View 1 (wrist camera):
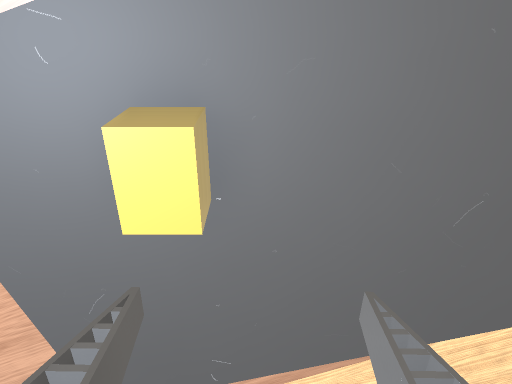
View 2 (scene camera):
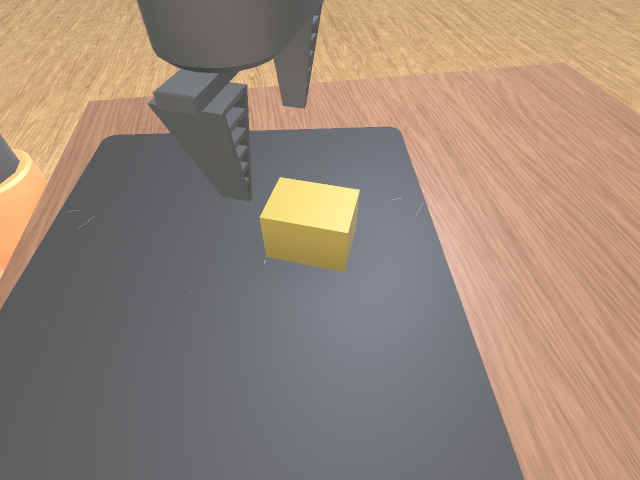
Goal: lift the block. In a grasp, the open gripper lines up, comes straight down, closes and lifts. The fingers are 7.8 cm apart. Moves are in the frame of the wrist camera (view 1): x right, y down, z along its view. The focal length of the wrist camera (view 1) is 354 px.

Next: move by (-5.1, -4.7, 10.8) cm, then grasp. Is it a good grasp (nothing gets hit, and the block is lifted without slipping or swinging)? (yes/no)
yes

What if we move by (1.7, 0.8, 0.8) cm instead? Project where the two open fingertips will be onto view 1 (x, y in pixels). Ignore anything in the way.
(194, 314) and (400, 318)

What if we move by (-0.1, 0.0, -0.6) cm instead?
(132, 307) and (363, 311)
